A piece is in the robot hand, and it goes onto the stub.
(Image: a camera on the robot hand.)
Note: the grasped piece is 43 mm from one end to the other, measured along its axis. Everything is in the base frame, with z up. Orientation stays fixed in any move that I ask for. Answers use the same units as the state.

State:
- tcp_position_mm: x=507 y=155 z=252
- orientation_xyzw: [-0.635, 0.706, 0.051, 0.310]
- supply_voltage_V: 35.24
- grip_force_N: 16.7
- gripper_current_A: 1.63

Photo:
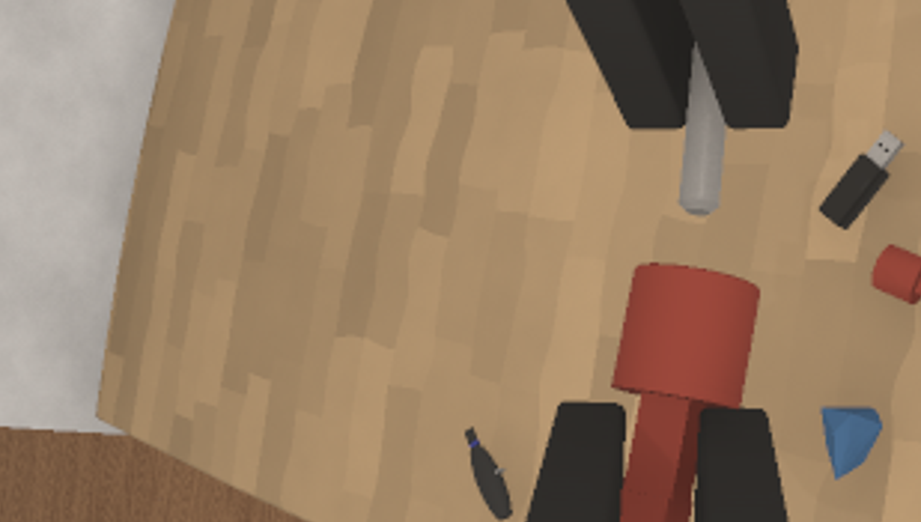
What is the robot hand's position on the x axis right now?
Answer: 507
